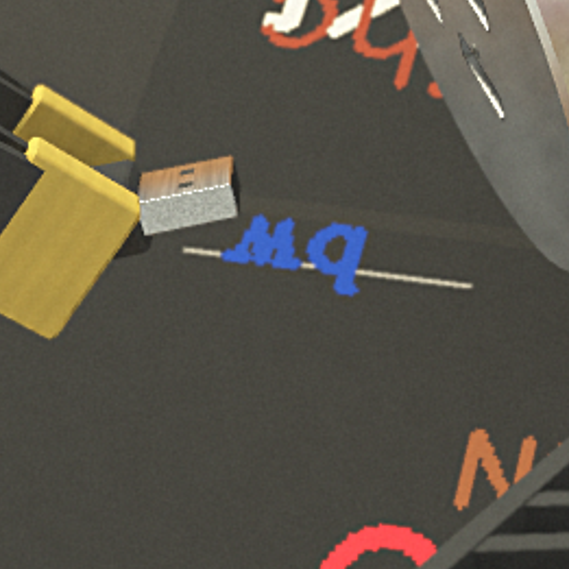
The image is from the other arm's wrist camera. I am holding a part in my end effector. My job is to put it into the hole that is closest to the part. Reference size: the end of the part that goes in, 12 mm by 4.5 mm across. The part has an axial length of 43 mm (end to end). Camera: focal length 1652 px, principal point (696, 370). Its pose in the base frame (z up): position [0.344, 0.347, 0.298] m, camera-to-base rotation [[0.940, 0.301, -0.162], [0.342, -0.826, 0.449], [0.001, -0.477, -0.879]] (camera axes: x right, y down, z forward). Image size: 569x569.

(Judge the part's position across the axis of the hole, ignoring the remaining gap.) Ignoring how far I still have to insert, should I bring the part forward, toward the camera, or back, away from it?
I should bring it back.

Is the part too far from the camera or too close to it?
Too close to the camera, by 5.3 mm.

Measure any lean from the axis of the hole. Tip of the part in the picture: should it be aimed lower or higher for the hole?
higher

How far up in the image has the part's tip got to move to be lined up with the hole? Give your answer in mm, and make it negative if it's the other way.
0.6

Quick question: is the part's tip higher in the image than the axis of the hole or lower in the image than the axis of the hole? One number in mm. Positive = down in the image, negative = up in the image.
0.6

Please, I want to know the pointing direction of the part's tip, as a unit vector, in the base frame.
[0.82, 0.58, -0.02]

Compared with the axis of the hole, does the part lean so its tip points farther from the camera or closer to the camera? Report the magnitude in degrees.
7.8 degrees closer

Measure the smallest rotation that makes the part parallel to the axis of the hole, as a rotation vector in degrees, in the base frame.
[1, -1, 14]

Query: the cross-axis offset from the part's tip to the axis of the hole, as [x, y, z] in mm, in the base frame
[-2.8, 2.4, -3.8]

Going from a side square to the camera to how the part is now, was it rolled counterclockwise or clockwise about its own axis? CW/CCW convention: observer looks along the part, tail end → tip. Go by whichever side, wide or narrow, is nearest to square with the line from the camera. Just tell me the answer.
Clockwise

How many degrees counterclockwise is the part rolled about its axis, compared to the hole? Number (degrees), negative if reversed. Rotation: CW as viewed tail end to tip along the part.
34.8

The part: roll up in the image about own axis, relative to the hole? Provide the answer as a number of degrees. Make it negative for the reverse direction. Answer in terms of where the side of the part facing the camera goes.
34.8

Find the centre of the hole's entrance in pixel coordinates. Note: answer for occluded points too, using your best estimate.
(481, 76)

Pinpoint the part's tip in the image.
(235, 185)

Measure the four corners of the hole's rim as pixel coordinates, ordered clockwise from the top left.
(459, 32), (499, 96), (503, 120), (464, 56)

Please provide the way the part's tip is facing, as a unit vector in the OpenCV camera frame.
[0.97, -0.22, 0.14]

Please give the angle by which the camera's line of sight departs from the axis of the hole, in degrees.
79.1

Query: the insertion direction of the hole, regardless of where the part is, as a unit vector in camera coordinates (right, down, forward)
[0.87, -0.43, 0.23]

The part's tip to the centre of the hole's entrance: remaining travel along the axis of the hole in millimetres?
36.2 mm

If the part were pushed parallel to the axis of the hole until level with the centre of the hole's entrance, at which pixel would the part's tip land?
(490, 77)
